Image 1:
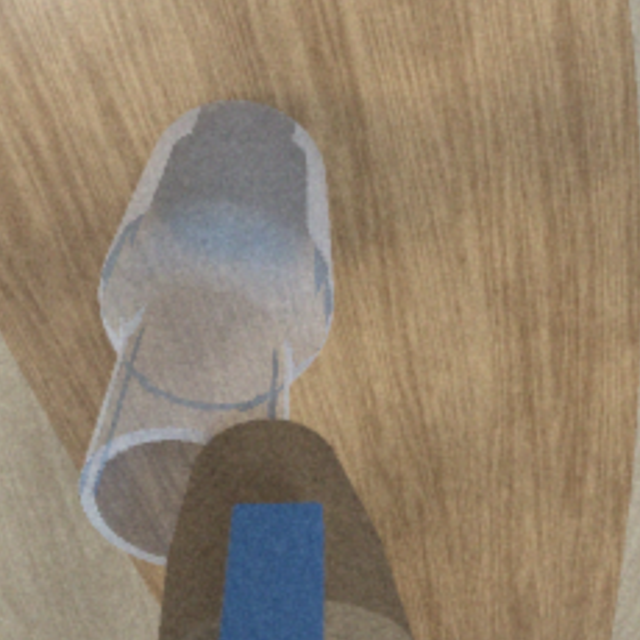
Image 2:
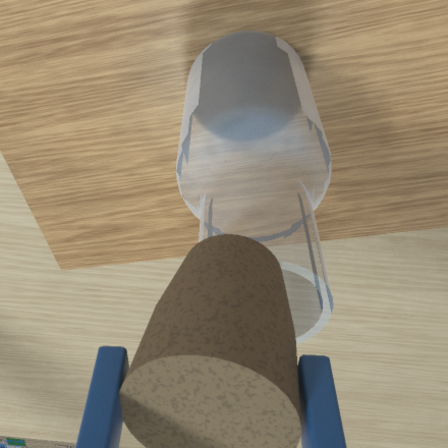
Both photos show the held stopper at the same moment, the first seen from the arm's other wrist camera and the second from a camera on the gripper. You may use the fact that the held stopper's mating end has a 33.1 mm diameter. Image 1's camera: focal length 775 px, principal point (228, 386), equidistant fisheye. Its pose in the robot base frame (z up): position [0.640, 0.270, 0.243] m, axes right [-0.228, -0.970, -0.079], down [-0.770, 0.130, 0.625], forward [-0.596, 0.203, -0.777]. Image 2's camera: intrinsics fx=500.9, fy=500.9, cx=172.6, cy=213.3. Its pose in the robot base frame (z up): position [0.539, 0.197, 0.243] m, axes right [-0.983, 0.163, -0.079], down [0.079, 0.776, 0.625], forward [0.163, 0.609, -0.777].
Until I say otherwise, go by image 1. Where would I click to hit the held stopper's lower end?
(265, 481)

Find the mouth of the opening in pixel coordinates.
(181, 505)

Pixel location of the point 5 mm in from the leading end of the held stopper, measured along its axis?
(267, 499)

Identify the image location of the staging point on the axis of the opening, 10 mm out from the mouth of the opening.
(174, 546)

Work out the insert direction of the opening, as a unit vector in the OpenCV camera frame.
[0.08, -0.63, 0.78]

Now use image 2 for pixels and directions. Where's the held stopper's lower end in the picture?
(232, 275)

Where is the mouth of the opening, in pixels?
(263, 308)

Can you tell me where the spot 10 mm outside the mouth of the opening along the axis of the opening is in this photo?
(265, 337)

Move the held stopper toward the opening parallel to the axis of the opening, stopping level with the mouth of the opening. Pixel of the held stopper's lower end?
(231, 266)

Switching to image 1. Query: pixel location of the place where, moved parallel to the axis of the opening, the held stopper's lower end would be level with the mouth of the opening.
(266, 467)

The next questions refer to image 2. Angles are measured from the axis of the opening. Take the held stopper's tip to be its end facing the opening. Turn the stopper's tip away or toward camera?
toward

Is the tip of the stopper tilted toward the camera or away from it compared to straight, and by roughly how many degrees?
Away from the camera, 8°

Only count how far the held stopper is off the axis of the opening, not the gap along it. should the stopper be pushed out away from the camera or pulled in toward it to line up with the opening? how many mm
pushed out away from the camera, 17.5 mm

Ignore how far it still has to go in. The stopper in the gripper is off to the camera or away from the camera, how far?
To the camera, 17.5 mm.

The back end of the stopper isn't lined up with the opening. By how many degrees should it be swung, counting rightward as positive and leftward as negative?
+7°

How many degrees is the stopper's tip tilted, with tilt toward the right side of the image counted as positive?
7°
